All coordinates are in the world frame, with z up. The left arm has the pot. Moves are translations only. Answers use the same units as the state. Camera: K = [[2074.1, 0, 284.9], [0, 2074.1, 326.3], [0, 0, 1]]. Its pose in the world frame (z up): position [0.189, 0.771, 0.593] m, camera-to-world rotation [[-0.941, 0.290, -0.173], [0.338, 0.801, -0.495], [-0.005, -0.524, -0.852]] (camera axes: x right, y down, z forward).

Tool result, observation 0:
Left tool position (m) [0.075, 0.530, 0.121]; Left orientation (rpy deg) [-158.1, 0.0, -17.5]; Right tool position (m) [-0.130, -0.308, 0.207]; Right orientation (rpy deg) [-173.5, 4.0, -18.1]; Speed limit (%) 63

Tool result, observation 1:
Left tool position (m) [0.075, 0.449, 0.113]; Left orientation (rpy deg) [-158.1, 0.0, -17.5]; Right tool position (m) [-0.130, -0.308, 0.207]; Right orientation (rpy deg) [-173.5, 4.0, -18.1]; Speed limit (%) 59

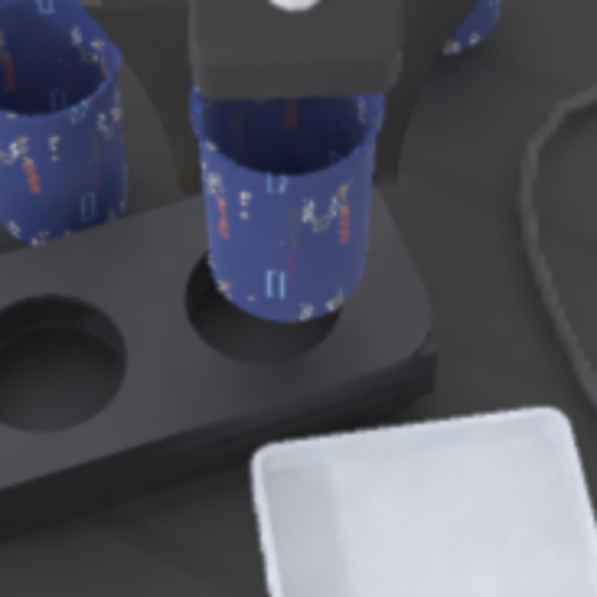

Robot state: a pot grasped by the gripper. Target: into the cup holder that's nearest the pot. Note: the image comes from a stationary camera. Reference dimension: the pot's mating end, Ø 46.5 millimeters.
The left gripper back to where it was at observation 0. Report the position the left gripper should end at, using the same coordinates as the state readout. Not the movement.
[0.075, 0.530, 0.121]

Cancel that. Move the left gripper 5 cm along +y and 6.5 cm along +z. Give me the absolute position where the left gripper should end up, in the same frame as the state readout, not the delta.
[0.075, 0.499, 0.178]

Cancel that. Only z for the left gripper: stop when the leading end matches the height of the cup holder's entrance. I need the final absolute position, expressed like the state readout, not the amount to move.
[0.075, 0.449, 0.085]
